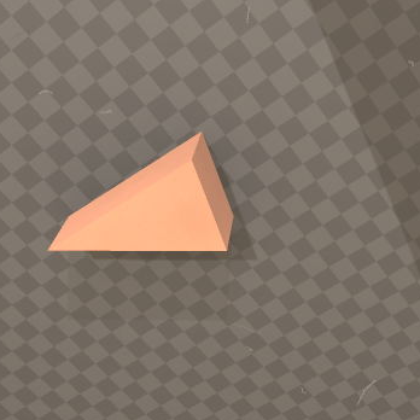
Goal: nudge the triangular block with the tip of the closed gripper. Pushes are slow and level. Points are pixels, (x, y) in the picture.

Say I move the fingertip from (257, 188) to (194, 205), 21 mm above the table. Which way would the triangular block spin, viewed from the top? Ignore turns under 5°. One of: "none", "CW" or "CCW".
none
